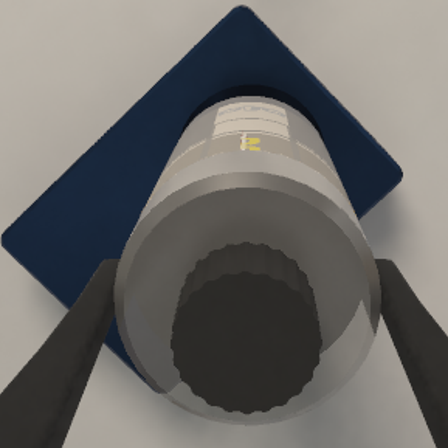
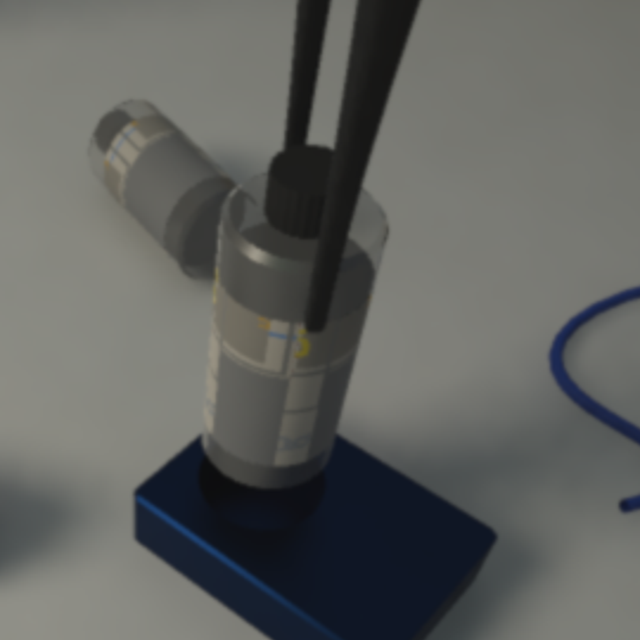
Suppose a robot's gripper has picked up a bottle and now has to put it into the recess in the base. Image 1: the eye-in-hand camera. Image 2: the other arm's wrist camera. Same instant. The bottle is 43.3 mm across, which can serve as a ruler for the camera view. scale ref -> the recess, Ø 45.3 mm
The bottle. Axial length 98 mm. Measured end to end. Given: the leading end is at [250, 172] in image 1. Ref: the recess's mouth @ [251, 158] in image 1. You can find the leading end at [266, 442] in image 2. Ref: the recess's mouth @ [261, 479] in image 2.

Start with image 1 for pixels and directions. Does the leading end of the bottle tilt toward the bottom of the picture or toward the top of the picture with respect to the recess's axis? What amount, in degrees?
0 degrees
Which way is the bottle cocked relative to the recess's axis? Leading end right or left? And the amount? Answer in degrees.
1 degree right
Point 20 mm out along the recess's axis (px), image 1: [251, 175]
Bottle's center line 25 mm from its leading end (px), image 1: [250, 198]
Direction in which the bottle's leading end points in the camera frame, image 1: [0.01, -0.14, 0.99]
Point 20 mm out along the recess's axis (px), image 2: [268, 439]
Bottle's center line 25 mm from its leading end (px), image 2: [275, 387]
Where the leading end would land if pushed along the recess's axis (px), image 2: [260, 479]
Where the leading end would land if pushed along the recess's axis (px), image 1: [250, 156]
